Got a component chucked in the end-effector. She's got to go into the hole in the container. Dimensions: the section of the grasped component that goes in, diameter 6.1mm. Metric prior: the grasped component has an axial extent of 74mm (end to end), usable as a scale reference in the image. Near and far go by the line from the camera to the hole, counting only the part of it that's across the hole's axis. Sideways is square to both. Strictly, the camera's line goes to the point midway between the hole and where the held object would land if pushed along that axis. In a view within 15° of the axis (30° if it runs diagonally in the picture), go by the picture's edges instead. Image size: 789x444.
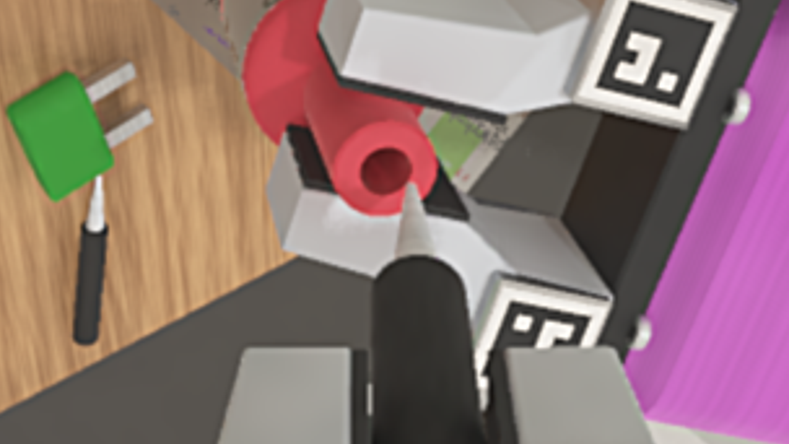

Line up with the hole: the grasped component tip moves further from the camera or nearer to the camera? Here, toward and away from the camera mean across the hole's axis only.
nearer
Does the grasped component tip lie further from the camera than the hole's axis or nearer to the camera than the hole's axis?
further
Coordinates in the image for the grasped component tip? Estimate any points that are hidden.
(411, 187)
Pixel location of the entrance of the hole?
(385, 171)
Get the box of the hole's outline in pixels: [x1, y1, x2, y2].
[359, 146, 412, 195]
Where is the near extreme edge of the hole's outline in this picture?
(375, 149)
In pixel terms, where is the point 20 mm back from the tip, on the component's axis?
(417, 282)
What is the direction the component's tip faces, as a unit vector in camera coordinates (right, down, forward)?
[0.07, -0.35, 0.93]
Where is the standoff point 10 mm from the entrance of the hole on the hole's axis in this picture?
(405, 211)
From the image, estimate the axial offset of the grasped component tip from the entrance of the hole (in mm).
2.8 mm
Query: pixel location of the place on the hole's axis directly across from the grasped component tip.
(391, 182)
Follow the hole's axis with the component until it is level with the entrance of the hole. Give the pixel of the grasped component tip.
(405, 176)
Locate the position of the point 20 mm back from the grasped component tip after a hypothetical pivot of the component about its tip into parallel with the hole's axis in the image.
(457, 277)
